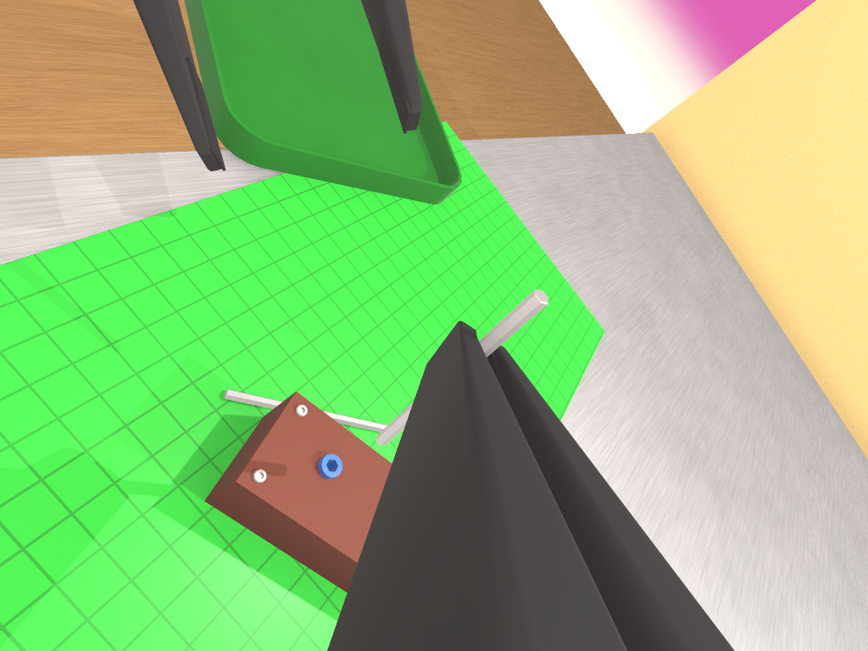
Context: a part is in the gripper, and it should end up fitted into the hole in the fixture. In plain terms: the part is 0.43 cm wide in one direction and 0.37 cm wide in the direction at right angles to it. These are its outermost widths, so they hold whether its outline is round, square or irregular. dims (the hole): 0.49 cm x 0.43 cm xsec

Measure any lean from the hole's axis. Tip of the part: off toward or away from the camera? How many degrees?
Away, 4°

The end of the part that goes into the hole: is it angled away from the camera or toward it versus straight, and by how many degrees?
Away from the camera, 4°

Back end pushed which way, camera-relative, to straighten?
Away from the camera.

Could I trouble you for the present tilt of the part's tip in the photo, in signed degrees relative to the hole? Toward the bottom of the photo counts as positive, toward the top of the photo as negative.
+9°
